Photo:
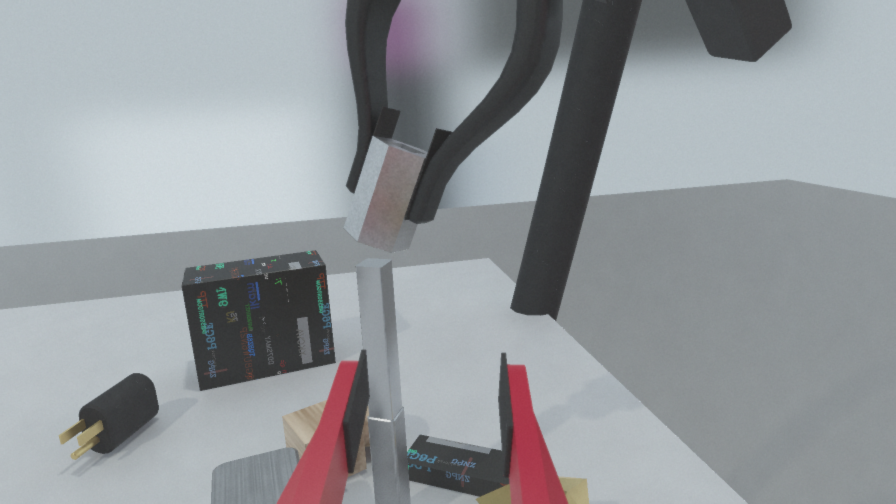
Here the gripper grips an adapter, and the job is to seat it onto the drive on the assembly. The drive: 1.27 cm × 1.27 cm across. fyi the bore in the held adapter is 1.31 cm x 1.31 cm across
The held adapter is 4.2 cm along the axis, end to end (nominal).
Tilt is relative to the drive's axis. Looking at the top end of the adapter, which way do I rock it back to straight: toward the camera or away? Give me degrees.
Away from the camera, 4°
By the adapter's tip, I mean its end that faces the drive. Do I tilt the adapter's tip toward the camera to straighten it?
Yes.
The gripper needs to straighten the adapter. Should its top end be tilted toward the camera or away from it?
away
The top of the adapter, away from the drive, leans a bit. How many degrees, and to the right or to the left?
22° to the right
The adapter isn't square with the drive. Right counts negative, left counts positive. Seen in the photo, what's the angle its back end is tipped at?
-22°
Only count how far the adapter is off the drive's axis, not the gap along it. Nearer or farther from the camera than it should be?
nearer
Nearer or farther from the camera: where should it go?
farther
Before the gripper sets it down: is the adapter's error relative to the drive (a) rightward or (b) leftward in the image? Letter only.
a
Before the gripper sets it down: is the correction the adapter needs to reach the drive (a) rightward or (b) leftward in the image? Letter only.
b
